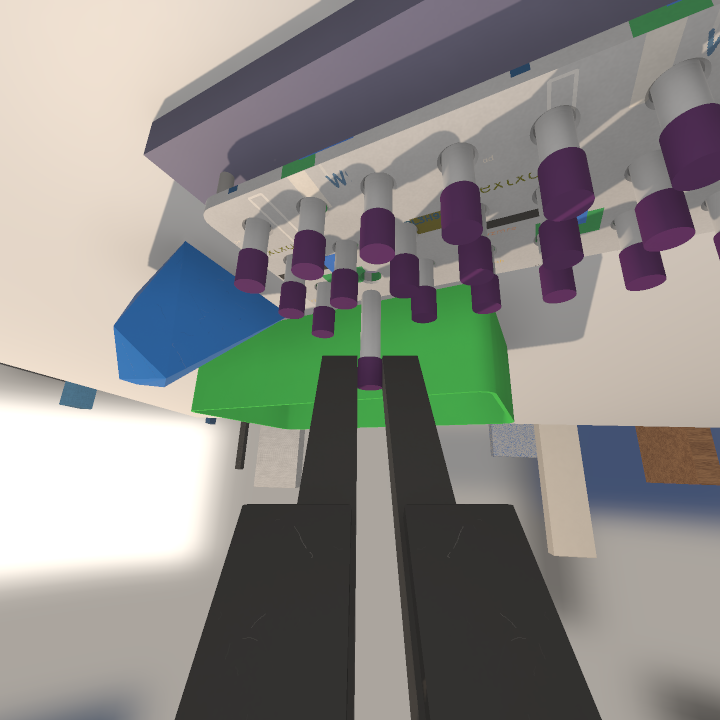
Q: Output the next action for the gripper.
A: It's lined up and straight, so slide it straight in.
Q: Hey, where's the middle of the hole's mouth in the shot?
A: (371, 277)
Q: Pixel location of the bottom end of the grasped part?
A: (371, 293)
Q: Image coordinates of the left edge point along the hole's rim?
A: (360, 277)
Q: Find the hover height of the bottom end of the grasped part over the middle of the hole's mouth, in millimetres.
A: 7.8 mm
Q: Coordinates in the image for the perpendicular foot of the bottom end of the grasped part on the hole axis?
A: (370, 293)
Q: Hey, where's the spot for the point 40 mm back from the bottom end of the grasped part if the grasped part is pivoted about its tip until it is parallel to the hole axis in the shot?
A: (369, 385)
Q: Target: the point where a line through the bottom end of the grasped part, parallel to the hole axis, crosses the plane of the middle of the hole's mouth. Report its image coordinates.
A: (371, 277)
